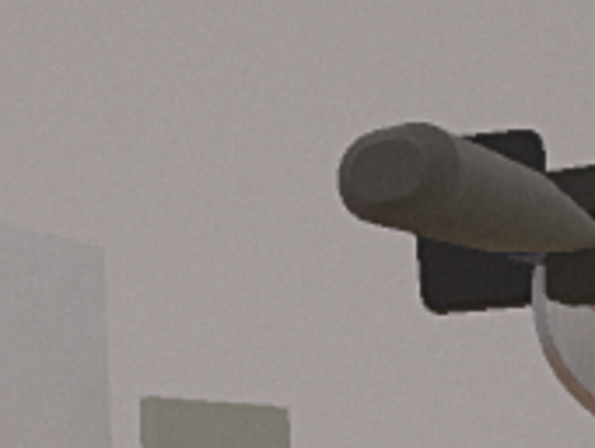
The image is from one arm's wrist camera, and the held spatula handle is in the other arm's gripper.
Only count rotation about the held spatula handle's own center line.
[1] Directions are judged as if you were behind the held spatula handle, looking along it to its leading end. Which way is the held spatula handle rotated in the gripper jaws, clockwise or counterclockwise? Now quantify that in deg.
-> 4° clockwise
